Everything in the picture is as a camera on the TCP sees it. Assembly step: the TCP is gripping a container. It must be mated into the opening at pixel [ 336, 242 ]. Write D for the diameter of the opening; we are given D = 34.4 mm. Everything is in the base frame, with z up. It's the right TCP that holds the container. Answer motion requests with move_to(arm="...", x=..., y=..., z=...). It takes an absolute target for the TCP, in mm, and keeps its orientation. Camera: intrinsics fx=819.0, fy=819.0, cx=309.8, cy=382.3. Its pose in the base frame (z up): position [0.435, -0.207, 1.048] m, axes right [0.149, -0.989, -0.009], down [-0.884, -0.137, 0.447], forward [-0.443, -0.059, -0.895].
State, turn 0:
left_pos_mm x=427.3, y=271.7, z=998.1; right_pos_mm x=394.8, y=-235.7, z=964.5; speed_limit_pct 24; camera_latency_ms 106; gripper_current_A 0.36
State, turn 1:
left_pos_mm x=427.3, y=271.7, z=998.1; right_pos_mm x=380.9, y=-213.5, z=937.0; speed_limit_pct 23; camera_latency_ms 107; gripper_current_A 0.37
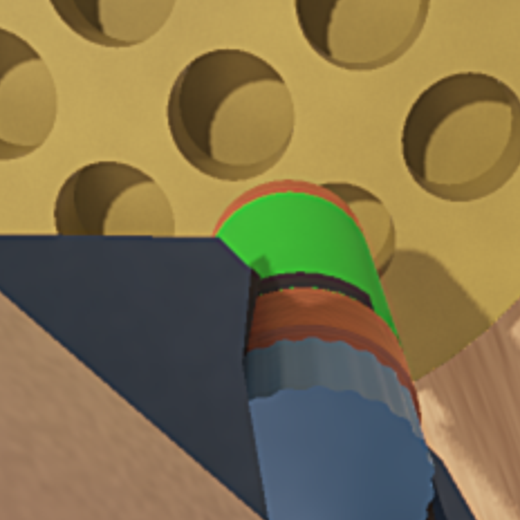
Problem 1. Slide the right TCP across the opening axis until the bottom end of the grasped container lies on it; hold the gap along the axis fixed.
move_to(arm="right", x=365.0, y=-227.5, z=937.0)

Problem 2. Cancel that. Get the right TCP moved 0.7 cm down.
move_to(arm="right", x=380.9, y=-213.5, z=930.0)

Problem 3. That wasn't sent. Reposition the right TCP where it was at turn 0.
move_to(arm="right", x=394.8, y=-235.7, z=964.5)
